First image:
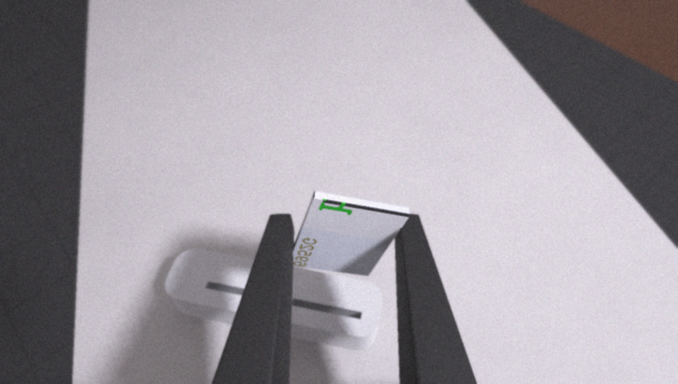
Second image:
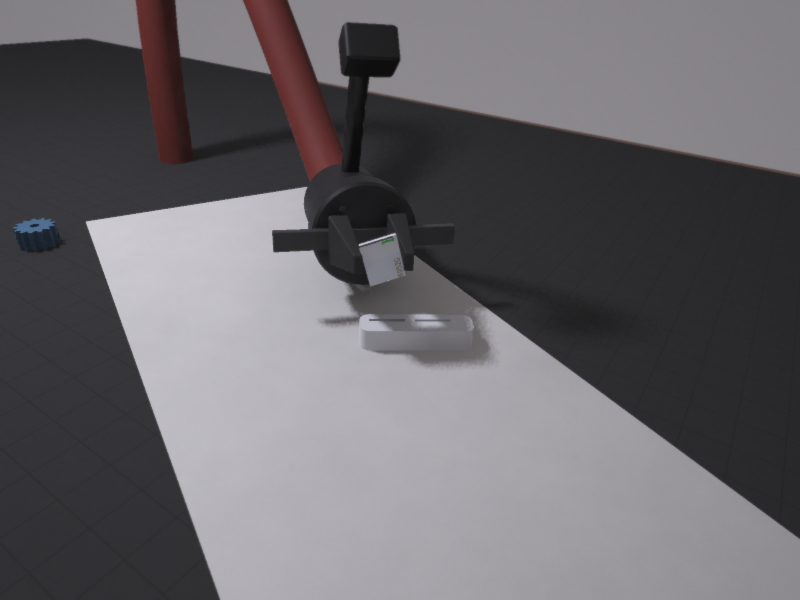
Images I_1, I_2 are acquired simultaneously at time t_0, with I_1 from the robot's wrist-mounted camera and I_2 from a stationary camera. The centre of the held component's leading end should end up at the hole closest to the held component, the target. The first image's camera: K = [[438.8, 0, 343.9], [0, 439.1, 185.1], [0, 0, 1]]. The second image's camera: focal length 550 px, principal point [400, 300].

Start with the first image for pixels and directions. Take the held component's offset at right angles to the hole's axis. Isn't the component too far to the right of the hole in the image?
Yes

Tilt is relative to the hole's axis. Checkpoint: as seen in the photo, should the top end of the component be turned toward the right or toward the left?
left

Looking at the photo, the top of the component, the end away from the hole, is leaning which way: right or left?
right

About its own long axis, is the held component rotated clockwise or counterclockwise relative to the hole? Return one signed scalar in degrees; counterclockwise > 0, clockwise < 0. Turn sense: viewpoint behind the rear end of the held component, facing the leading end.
11

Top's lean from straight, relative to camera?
3° away from the camera.

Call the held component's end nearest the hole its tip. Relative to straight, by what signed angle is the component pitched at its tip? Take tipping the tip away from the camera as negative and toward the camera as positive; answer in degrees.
+3°
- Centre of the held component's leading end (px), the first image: [328, 268]
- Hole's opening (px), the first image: [326, 308]
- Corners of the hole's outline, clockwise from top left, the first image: [293, 298], [362, 312], [360, 319], [291, 305]
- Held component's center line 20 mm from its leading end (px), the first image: [348, 230]
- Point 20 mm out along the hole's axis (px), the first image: [326, 285]
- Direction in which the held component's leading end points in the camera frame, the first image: [-0.28, 0.62, 0.73]
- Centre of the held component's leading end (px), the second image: [387, 280]
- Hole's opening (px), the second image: [387, 320]
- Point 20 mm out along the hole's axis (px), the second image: [388, 295]
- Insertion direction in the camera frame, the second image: [-0.05, 0.85, 0.52]
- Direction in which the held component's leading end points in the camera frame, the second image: [0.19, 0.76, 0.62]
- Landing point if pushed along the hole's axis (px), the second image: [385, 320]
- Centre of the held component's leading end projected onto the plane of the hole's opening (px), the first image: [329, 308]

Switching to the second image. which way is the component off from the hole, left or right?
left

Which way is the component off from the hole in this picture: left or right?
left

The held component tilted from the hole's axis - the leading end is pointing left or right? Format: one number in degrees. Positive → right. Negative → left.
14

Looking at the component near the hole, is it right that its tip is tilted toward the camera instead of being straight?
No

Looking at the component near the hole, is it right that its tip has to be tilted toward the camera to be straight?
Yes
